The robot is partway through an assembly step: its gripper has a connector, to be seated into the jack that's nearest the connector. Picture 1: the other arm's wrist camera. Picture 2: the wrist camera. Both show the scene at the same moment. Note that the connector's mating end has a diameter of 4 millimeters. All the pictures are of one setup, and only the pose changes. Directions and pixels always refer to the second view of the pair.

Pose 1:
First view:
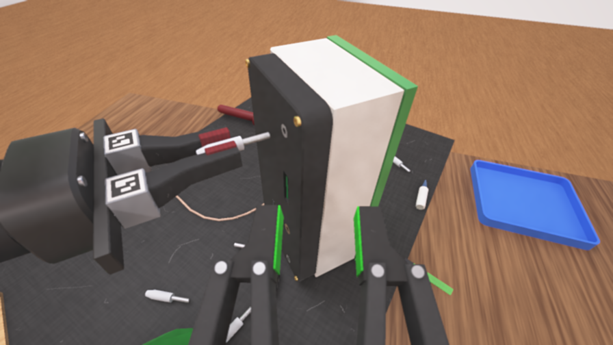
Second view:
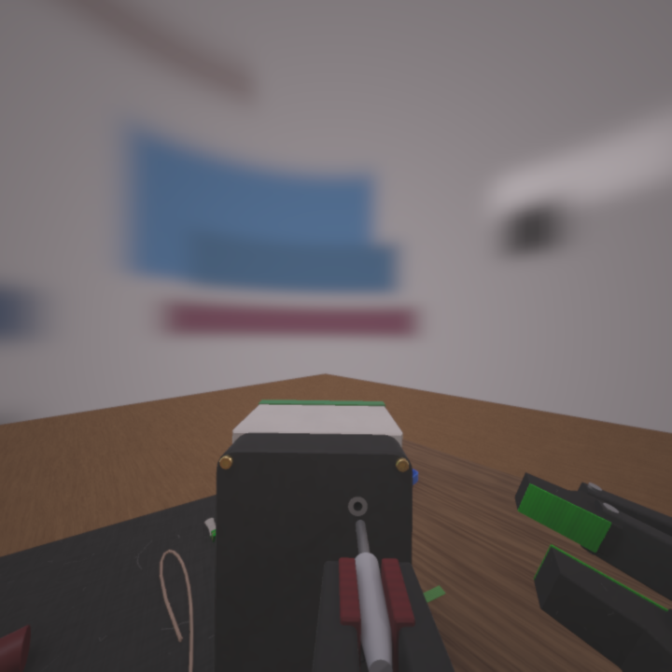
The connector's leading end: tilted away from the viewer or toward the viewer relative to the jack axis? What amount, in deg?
0 degrees

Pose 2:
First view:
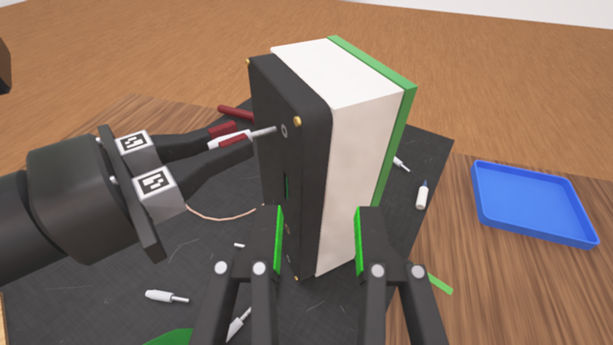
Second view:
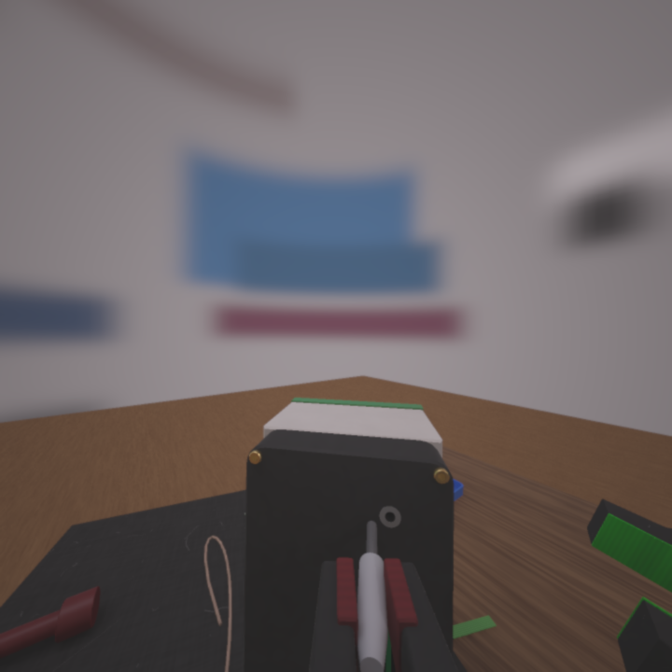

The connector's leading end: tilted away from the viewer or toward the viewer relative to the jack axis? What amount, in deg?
0 degrees

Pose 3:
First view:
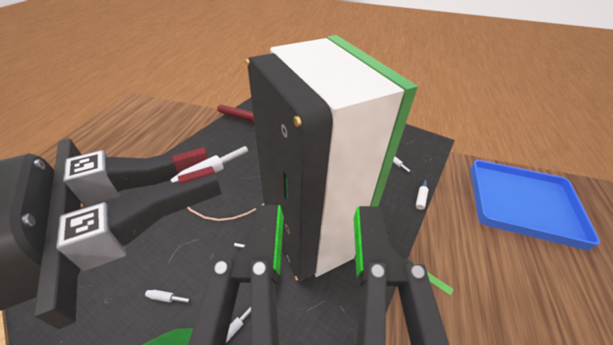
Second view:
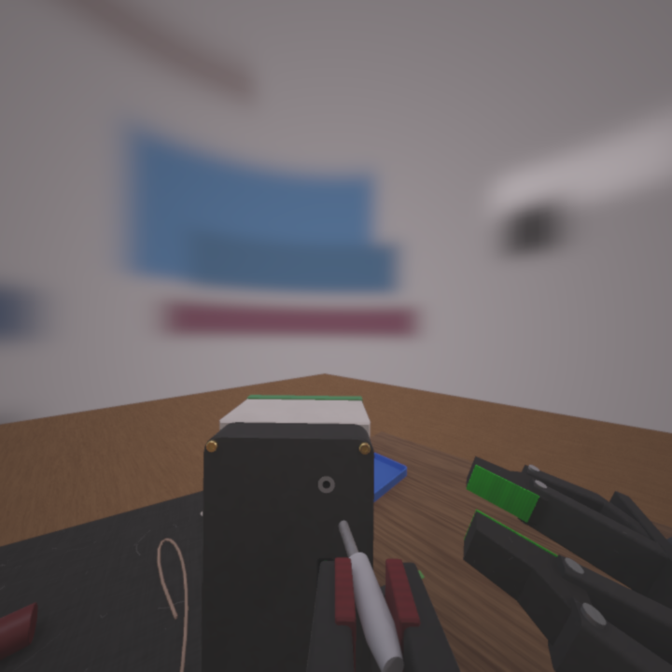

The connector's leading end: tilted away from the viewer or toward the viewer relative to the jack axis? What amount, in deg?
0 degrees

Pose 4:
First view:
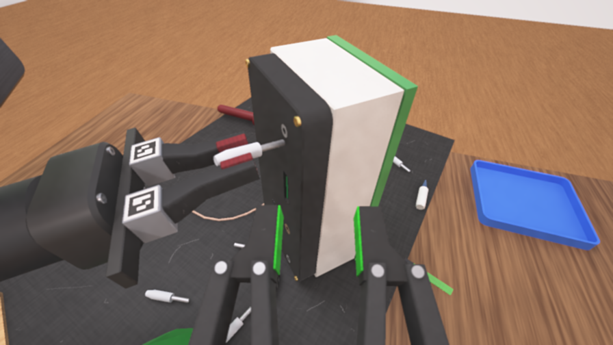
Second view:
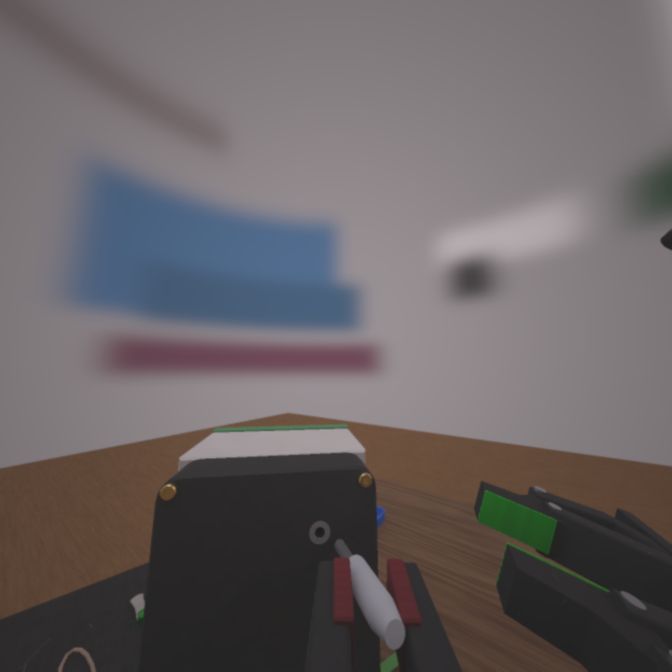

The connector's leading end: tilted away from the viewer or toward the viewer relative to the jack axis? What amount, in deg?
Away, 7 degrees

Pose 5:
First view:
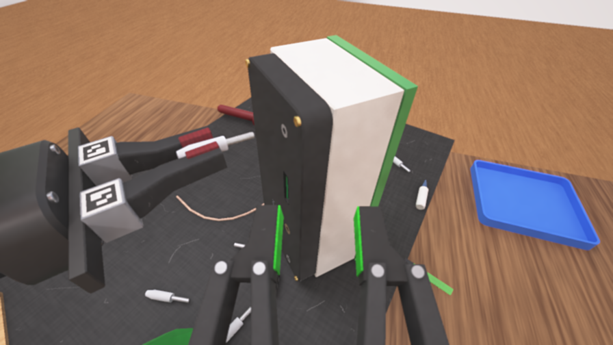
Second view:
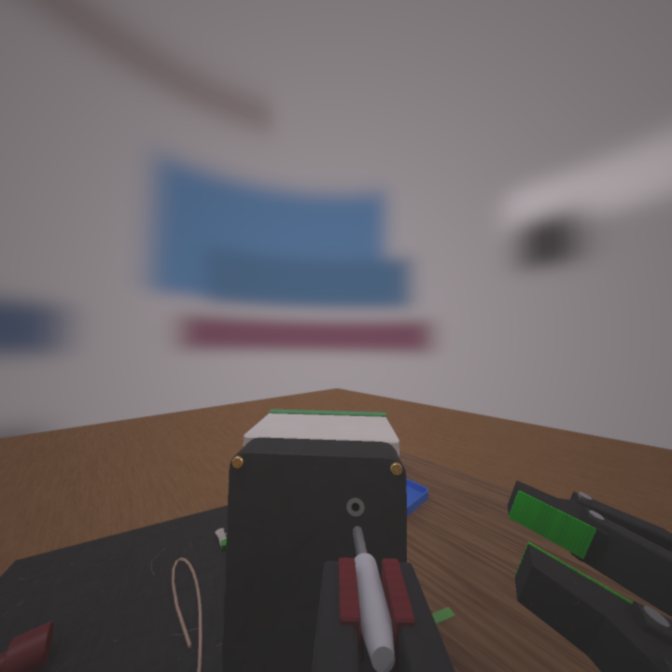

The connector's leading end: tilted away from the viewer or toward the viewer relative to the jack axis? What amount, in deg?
Away, 3 degrees

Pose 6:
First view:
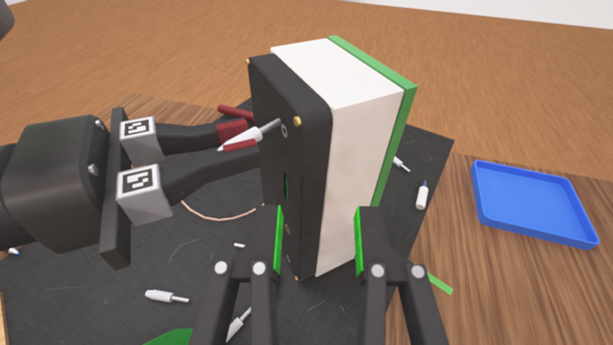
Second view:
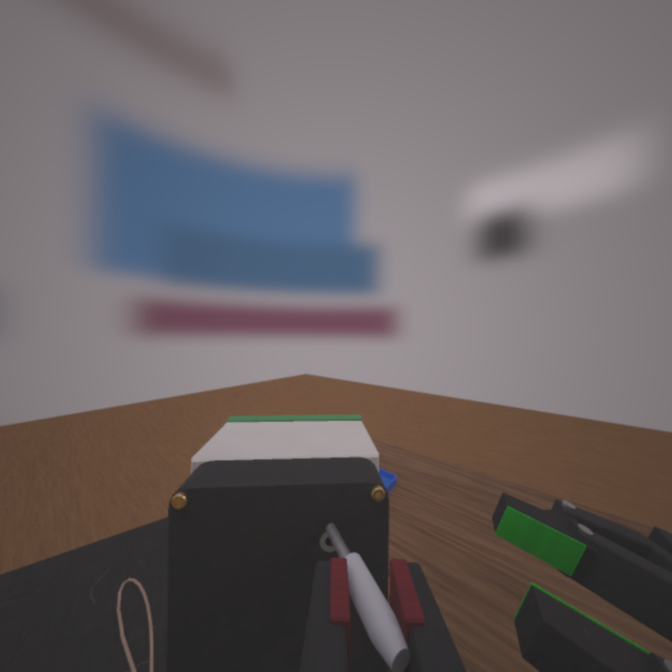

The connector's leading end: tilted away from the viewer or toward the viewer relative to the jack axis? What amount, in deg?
Toward, 2 degrees
